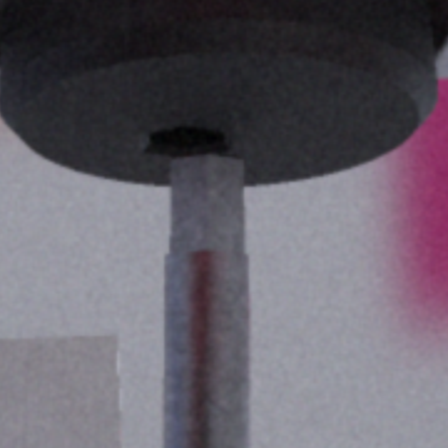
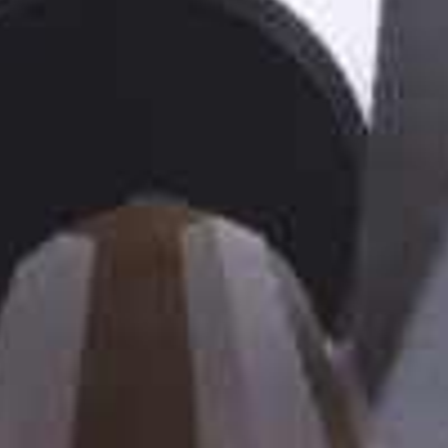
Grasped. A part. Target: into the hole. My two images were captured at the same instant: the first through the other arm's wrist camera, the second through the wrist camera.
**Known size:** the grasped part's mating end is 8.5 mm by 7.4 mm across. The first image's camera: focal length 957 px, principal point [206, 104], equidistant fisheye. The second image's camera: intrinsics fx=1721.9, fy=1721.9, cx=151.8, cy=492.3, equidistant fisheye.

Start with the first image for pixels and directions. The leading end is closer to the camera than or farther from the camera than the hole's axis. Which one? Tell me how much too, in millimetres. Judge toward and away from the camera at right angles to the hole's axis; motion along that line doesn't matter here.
Closer, 0.1 mm
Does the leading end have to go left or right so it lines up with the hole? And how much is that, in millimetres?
Left, 2.1 mm
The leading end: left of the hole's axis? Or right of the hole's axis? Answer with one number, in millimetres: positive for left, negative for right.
-2.1
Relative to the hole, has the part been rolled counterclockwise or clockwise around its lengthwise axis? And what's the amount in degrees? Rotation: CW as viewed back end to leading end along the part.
Clockwise, 2.4 deg
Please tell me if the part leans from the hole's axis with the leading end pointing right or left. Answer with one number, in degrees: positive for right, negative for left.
1.0
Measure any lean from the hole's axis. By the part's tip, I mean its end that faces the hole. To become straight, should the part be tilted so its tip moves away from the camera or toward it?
It should be tilted so its tip moves away from the camera.
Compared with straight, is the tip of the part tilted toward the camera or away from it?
The tip is tilted 4.6° toward the camera.
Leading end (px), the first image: [206, 159]
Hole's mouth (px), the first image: [186, 143]
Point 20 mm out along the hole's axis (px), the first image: [189, 336]
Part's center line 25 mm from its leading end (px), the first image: [206, 405]
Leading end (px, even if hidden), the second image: [153, 237]
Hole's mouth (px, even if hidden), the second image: [155, 256]
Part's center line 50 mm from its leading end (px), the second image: [158, 430]
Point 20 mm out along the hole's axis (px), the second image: [136, 313]
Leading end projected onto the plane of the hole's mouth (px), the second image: [155, 232]
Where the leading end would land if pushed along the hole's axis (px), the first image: [206, 142]
